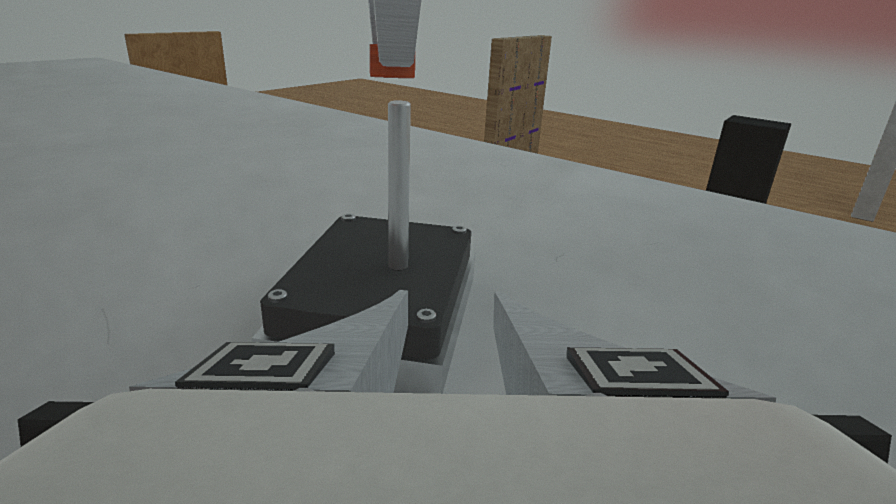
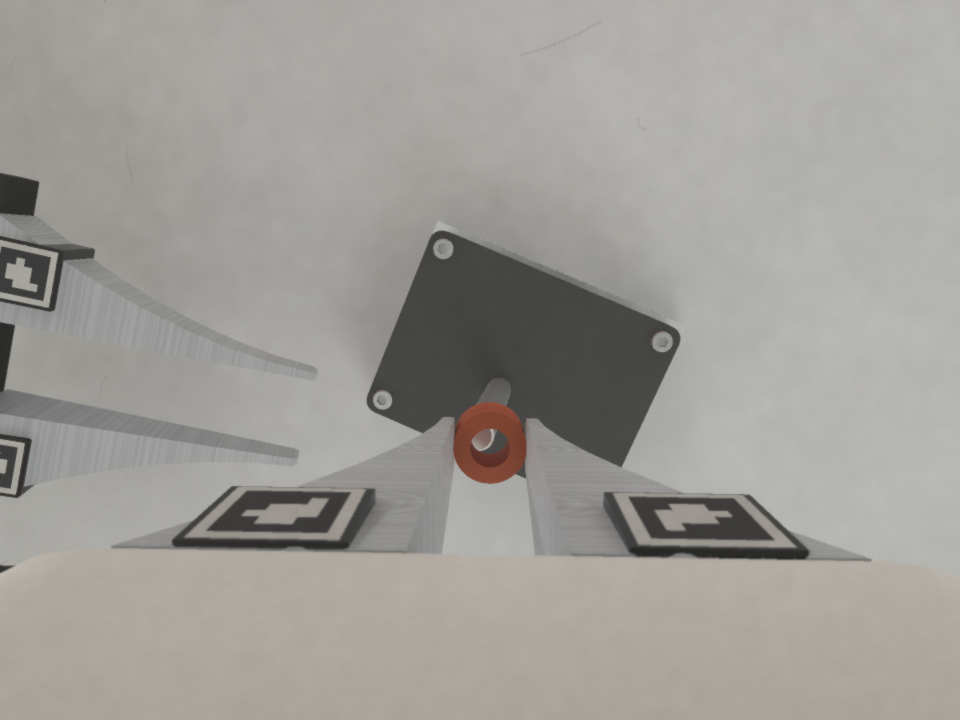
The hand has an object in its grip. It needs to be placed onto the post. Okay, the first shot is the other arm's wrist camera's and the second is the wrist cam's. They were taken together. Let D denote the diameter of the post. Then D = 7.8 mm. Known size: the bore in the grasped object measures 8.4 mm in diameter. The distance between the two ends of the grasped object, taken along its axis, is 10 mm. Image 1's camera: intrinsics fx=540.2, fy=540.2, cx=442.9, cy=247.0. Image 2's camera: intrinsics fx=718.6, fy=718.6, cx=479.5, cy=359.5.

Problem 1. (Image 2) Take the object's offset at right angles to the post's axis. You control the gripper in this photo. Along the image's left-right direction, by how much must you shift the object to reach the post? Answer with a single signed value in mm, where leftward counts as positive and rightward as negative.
+3.5 mm

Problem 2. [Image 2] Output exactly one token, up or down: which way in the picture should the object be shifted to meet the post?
down

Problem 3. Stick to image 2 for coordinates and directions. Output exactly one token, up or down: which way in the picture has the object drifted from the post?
up

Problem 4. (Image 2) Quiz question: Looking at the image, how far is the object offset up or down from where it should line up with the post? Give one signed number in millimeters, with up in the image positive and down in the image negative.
+1.9 mm

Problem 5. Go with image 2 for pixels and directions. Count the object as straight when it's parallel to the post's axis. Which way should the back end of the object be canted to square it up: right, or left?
It should be canted left.

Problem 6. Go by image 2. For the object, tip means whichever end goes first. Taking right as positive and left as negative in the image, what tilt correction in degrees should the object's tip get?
6°

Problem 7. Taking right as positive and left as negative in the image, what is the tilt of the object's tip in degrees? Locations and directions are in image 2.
-6°
